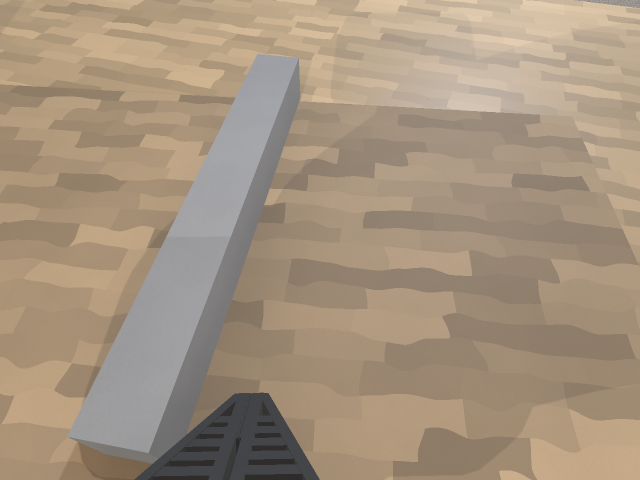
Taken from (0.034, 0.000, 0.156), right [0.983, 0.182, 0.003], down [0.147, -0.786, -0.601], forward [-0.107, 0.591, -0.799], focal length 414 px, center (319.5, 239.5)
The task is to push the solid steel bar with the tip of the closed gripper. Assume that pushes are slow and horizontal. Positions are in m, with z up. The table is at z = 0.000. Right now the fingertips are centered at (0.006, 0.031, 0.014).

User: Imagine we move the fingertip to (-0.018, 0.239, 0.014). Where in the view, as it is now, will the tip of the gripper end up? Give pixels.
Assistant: (307, 64)

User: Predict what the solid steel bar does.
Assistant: It slides along with almost no turn.

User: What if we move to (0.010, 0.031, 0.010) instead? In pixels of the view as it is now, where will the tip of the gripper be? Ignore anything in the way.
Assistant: (265, 420)

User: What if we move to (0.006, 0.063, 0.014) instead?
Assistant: (276, 326)
